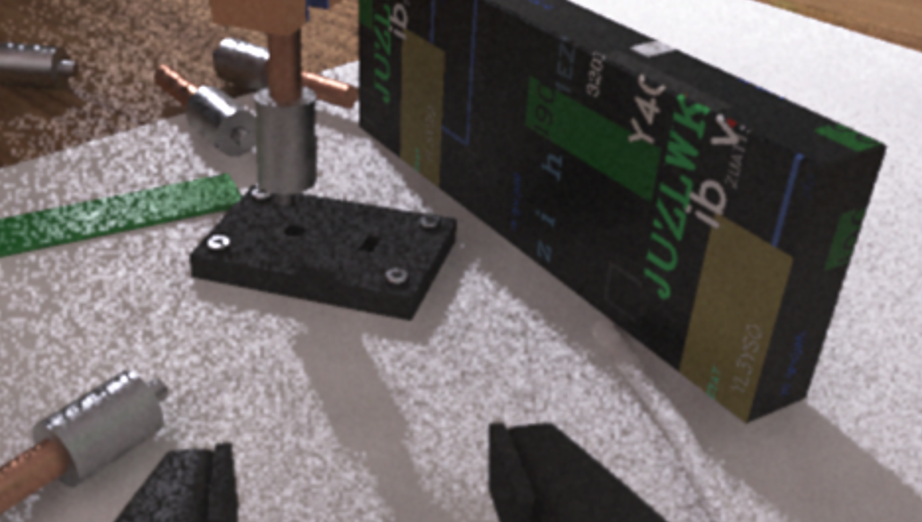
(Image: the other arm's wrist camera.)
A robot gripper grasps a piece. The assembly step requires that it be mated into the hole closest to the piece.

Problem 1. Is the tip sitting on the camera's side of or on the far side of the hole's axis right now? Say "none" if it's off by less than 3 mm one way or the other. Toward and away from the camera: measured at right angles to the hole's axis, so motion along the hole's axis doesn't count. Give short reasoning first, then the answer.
Tip at (287, 202), hole at (294, 230)
Gap along the axis ≈ 10.3 mm
Pushed straight in, it lands at (289, 239)
Its miss has a component of 8.0 px towards the camera
Scale that way ≈ 2.07 px/mm
Offset = 8.0 / 2.07 = 3.9 mm
=> camera's side
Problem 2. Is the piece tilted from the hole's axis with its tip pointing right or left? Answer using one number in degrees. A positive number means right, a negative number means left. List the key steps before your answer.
Tip at (287, 202)
30 mm back along its center line: (285, 80)
If it were straight, that would be at (280, 84)
The difference has a component of 4.5 px right
At about 4.45 px/mm, that's 4.5 / 4.45 = 1.0 mm
Its top leans asin(1.0 / 30) = 2° that way, so its tip points left
=> -2
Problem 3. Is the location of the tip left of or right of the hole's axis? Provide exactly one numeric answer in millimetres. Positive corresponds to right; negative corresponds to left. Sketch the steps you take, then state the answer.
Tip at (287, 202), hole at (294, 230)
Gap along the axis ≈ 10.3 mm
Pushed straight in, it lands at (289, 239)
Its miss has a component of 6.0 px left
Scale that way ≈ 4.02 px/mm
Offset = 6.0 / 4.02 = 1.5 mm
=> -1.5
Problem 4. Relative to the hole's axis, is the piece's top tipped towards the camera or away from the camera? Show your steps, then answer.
If it were straight, the piece would be seen about 61° from end-on
It's seen about 65° from end-on
Its top leans 65 - 61 = 4° away from the camera, so its tip points towards the camera
=> away
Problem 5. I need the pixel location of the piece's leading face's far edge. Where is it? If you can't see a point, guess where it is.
(287, 198)
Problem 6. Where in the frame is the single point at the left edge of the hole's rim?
(283, 231)
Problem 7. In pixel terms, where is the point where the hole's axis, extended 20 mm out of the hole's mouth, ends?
(291, 158)
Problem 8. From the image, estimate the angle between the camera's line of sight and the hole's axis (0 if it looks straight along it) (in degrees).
59°
